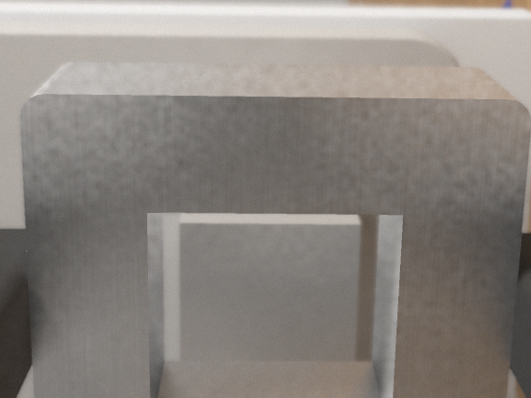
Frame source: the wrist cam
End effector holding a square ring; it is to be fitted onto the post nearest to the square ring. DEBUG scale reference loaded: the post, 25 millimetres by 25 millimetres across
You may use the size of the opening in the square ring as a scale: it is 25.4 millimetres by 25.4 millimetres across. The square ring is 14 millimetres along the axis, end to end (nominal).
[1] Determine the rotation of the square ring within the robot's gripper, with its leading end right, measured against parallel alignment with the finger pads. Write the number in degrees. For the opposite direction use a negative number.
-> 0

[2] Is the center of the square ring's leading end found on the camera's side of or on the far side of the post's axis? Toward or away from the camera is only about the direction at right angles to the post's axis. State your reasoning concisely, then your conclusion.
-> Leading end at [270, 265], post at [268, 307]
Gap along the axis ≈ 14.8 mm
Pushed straight on, it lands at [267, 217]
Its miss has a component of 89.7 px towards the camera
Scale that way ≈ 6.72 px/mm
Offset = 89.7 / 6.72 = 13.3 mm
=> camera's side

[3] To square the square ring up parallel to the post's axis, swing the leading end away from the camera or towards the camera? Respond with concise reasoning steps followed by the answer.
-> Leading end at [270, 265]
10 mm back along its center line: [272, 309]
If it were straight, that would be at [272, 307]
The difference has a component of 2.4 px away from the camera
At about 8.6 px/mm, that's 2.4 / 8.6 = 0.3 mm
Its rear end leans asin(0.3 / 10) = 2° that way, so its leading end points towards the camera
=> away

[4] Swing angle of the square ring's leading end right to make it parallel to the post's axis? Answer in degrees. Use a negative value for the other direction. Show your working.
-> Leading end at [270, 265]
10 mm back along its center line: [272, 309]
If it were straight, that would be at [272, 307]
The difference has a component of 0.2 px left
At about 9.33 px/mm, that's 0.2 / 9.33 = 0.0 mm
Its rear end leans asin(0.0 / 10) = 0° that way
=> 0

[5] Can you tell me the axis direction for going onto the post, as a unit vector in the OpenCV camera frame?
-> [-0.02, -0.19, 0.98]

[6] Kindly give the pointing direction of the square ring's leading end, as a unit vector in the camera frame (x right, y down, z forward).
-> [-0.02, -0.22, 0.98]

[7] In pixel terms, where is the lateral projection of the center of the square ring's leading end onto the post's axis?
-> [271, 367]
